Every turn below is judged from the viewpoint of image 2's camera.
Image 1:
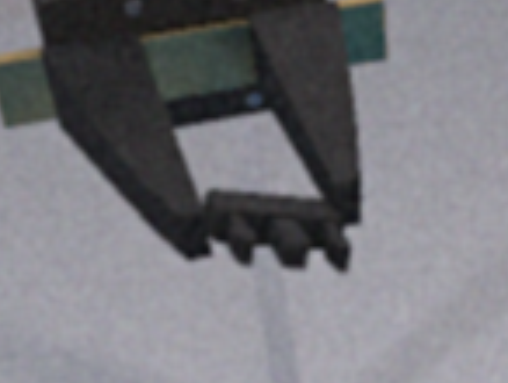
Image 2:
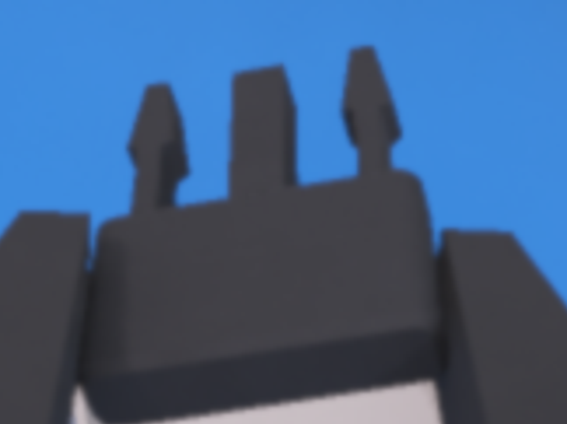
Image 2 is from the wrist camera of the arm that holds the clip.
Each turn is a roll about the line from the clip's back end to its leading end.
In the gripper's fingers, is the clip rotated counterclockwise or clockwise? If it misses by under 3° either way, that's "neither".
counterclockwise
